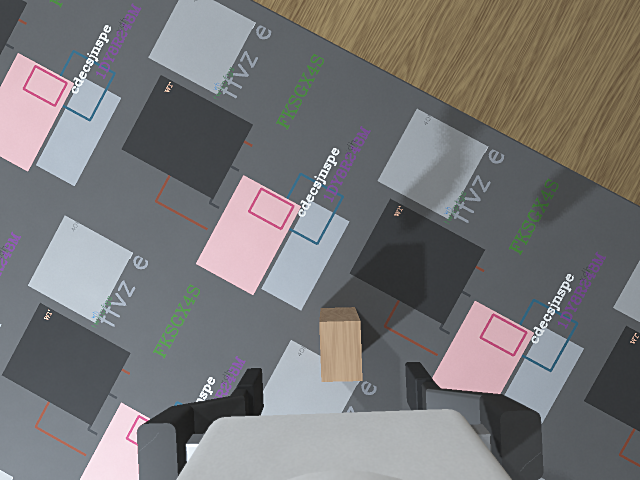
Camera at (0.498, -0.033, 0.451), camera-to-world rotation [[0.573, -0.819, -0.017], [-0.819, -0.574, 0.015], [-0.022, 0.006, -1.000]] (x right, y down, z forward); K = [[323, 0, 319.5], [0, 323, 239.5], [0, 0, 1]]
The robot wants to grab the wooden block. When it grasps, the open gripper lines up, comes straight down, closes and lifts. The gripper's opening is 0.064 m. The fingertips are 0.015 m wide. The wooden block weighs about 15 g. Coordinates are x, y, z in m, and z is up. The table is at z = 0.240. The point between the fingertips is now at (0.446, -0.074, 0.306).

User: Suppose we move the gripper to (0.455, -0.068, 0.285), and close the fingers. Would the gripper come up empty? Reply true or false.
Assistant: true

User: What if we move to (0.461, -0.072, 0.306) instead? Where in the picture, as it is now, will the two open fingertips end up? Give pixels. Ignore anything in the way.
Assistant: (279, 358) and (422, 352)

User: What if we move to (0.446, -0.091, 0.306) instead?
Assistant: (294, 409) and (437, 404)
